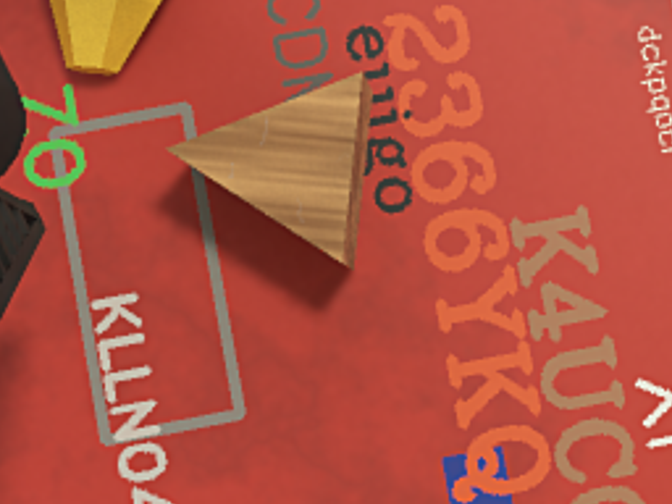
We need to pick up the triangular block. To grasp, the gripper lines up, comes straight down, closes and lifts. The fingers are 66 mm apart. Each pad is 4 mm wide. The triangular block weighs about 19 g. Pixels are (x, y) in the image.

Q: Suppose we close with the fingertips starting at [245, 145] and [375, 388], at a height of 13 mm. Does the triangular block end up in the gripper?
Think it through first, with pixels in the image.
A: Way in: a finger hits the triangular block at [238, 127].
Answer: No
